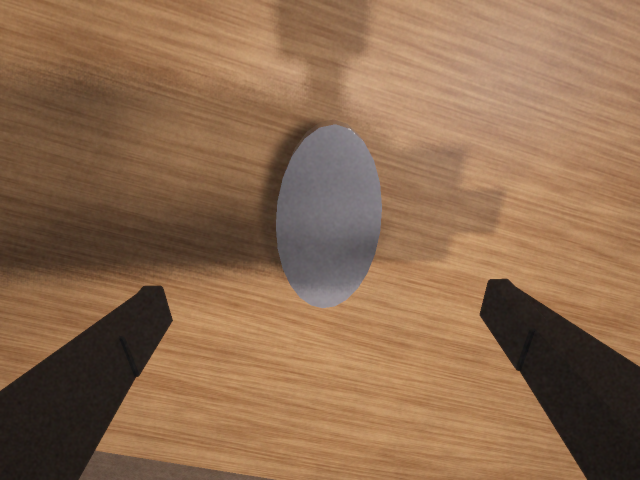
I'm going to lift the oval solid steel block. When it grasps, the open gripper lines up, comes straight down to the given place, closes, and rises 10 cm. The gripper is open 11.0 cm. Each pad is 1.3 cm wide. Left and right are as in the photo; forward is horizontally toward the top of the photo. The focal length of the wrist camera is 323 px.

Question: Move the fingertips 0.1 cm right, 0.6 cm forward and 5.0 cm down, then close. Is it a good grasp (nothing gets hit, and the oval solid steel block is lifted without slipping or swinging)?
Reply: Yes
